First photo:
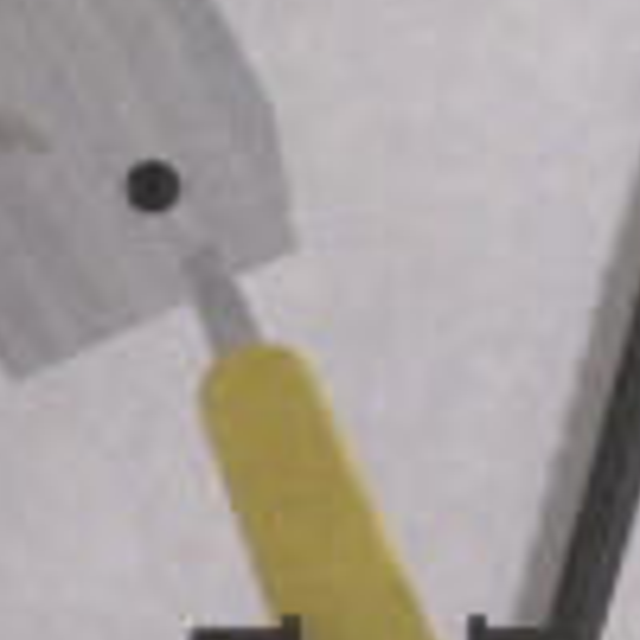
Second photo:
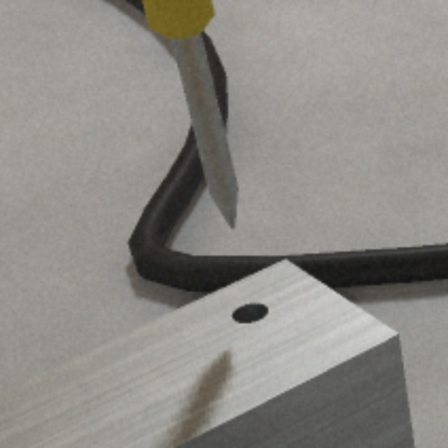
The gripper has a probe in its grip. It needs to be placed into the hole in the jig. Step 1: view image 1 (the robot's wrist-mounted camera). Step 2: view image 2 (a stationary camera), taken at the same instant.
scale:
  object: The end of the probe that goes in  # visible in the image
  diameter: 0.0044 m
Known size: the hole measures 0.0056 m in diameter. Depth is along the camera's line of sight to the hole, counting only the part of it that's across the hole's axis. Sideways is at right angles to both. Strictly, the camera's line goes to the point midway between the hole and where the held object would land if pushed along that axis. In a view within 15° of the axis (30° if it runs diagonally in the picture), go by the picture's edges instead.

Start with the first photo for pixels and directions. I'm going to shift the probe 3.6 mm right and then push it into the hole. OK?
No. That move goes the wrong way. Swing the probe's tail end 6 deg left and 3 deg farther from the camera, pivoting on its tip. Move the probe 3.6 mm left. Then push it straight in.
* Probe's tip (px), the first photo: (195, 241)
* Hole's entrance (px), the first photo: (152, 187)
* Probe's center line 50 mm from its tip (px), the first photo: (290, 480)
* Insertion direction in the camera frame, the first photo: [-0.10, -0.27, 0.96]
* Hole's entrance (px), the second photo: (250, 313)
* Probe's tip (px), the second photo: (233, 228)
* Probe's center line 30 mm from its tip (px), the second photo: (189, 50)
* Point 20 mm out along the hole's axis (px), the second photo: (230, 203)
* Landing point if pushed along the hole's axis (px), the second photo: (246, 301)
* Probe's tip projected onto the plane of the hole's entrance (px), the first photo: (190, 183)
